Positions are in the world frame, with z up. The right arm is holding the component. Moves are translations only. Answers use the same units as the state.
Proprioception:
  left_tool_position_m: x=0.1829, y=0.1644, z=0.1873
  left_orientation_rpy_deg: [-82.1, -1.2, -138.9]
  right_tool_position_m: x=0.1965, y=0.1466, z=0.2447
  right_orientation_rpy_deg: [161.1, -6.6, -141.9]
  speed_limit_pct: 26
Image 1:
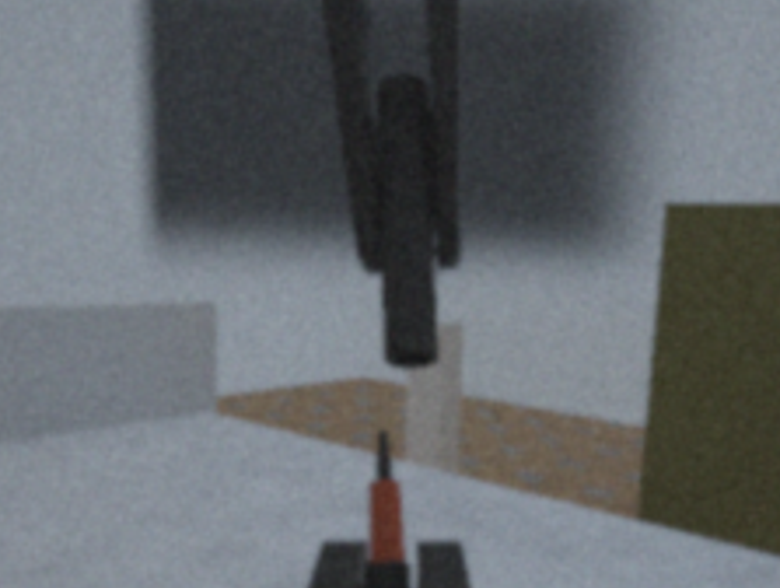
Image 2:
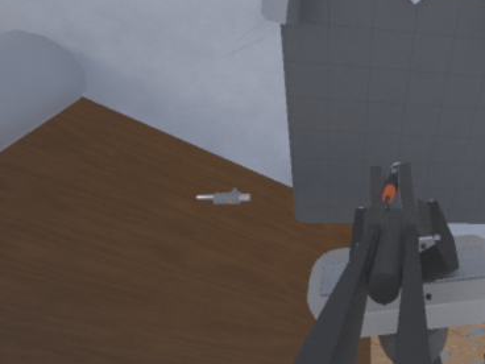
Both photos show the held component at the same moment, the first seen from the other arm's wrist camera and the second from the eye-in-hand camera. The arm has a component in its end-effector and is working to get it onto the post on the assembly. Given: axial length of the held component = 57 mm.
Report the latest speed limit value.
26%
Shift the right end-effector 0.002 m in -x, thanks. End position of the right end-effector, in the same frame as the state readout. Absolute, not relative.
x=0.1945, y=0.1466, z=0.2447
